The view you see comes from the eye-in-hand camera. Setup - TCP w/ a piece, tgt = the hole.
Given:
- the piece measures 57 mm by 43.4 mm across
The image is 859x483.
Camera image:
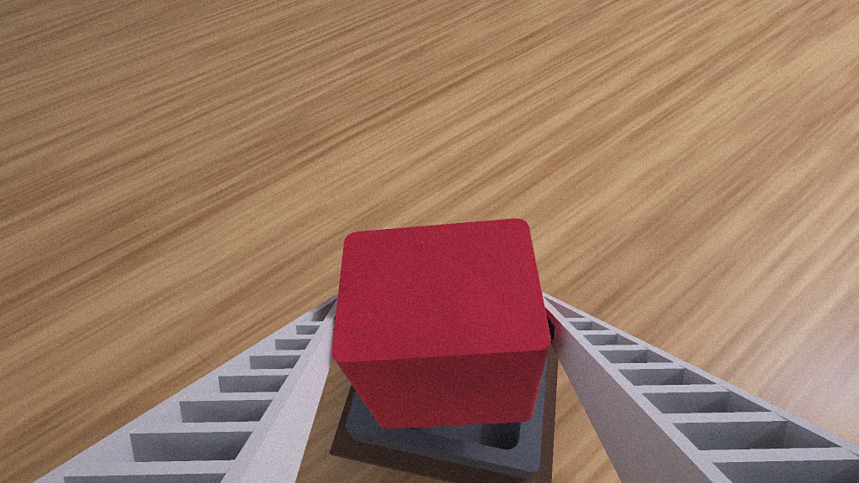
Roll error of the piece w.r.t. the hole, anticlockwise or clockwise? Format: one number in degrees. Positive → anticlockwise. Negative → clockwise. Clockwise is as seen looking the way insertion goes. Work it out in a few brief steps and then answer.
Across its leading end, its midline runs from [379, 372] to [525, 363]
Matched to the hole, that would run from [382, 356] to [526, 380]
So it's rolled about 14° anticlockwise
Answer: +14
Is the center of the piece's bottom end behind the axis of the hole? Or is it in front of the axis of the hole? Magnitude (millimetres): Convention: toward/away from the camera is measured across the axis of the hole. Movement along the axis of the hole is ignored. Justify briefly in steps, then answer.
Leading end at [451, 367], hole at [452, 379]
Gap along the axis ≈ 17.4 mm
Pushed straight in, it lands at [452, 383]
Its miss has a component of 4.3 px toward the viewer
Scale that way ≈ 2.33 px/mm
Offset = 4.3 / 2.33 = 1.8 mm
Answer: in front, 1.8 mm
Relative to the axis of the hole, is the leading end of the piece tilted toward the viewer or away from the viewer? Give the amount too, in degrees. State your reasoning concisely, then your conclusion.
If it were straight, the piece would be seen about 21° from end-on
It's seen about 22° from end-on
Its tail end leans 22 - 21 = 1° away from the viewer, so its leading end points toward the viewer
Answer: toward, 1°
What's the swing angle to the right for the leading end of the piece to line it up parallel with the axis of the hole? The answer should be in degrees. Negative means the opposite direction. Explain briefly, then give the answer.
Leading end at [451, 367]
50 mm back along its center line: [440, 305]
If it were straight, that would be at [451, 305]
The difference has a component of 10.5 px to the left
At about 3.3 px/mm, that's 10.5 / 3.3 = 3.2 mm
Its tail end leans asin(3.2 / 50) = 4° that way, so its leading end points to the right
Answer: -4
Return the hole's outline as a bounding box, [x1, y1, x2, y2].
[368, 318, 528, 452]
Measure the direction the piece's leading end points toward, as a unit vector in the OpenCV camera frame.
[0.11, 0.60, 0.80]
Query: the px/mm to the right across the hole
2.4
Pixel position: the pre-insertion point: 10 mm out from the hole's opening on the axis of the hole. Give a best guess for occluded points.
[451, 370]
